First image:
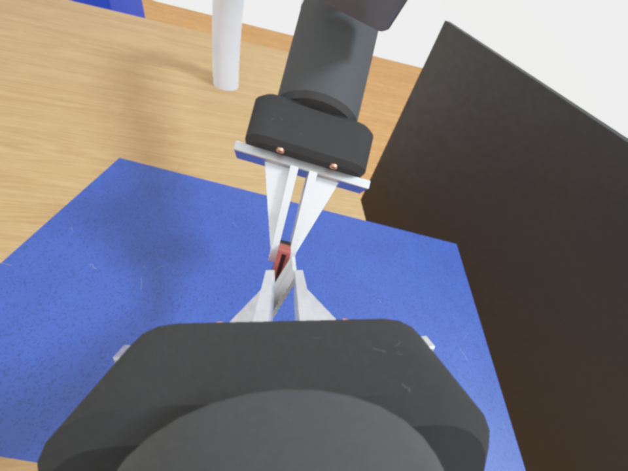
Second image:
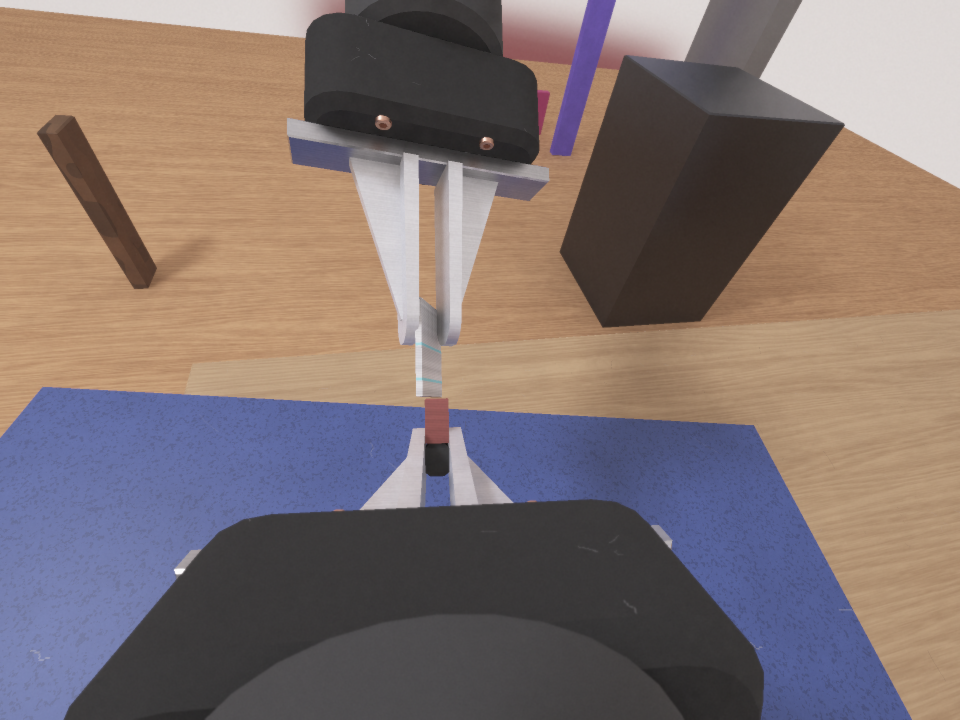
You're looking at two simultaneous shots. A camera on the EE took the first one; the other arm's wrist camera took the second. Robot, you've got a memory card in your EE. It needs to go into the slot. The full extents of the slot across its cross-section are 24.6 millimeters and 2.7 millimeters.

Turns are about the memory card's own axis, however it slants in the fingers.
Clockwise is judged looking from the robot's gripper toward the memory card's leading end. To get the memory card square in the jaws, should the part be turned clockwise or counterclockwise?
Counterclockwise
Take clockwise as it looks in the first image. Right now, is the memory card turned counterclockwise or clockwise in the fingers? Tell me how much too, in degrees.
Clockwise, 30°
